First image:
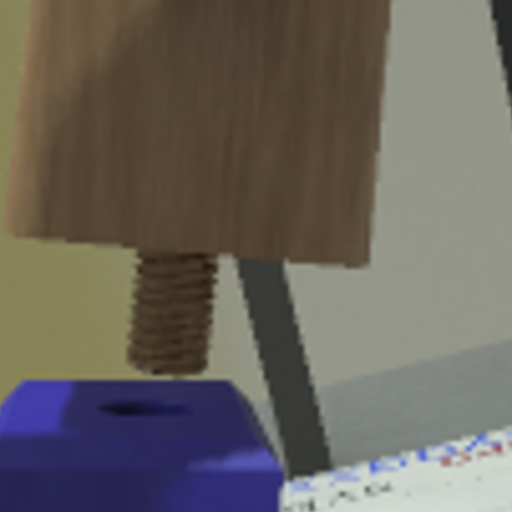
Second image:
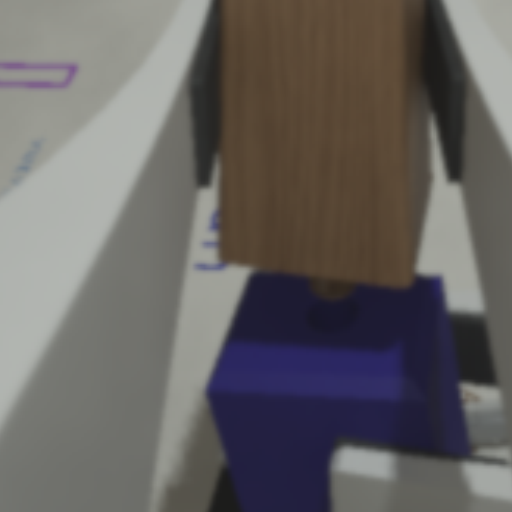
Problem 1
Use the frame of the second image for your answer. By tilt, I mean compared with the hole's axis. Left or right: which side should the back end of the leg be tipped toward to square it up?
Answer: Left
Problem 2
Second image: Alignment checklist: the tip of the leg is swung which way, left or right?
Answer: left
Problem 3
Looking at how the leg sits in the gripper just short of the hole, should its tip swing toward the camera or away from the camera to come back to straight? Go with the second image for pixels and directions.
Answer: Its tip should swing 2° away from the camera.
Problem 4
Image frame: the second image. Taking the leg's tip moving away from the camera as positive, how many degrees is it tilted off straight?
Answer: -2°
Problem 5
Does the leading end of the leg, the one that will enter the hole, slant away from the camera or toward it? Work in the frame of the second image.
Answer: toward
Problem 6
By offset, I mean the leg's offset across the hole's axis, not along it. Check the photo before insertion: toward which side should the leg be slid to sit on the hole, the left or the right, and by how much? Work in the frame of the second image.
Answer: The left, 1.0 mm
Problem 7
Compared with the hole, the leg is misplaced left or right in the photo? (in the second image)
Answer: Right
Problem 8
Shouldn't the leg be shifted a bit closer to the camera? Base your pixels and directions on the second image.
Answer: Yes
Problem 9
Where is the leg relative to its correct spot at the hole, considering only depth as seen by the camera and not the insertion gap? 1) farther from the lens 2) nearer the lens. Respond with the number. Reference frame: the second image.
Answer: 1
